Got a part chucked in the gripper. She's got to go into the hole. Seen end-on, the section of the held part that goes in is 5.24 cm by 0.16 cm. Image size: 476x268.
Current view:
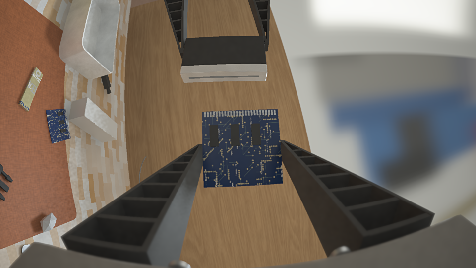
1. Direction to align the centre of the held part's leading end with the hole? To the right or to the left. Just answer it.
Left

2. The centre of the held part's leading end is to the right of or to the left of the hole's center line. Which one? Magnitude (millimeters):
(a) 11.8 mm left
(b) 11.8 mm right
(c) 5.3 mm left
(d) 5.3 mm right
b

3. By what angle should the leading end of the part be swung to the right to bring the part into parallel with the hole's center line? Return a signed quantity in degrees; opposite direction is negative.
2

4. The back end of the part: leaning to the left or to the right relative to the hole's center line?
Right

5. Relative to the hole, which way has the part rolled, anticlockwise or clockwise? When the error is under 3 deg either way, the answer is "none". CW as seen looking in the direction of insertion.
none

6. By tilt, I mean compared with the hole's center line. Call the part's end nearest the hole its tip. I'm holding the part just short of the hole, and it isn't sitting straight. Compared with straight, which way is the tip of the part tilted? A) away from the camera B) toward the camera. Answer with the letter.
B

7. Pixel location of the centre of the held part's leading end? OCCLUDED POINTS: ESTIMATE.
(240, 110)

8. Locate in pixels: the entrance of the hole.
(223, 76)

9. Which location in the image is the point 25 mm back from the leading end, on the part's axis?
(241, 146)

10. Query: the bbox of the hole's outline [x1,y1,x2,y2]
[188, 75, 259, 79]

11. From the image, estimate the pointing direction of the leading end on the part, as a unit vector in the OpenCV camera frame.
[-0.05, -0.98, 0.19]

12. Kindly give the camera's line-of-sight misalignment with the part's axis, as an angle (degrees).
73

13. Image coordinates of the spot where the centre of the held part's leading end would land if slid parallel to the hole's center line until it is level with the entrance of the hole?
(239, 77)

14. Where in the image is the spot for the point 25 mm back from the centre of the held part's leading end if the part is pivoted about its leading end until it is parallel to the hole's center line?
(240, 145)
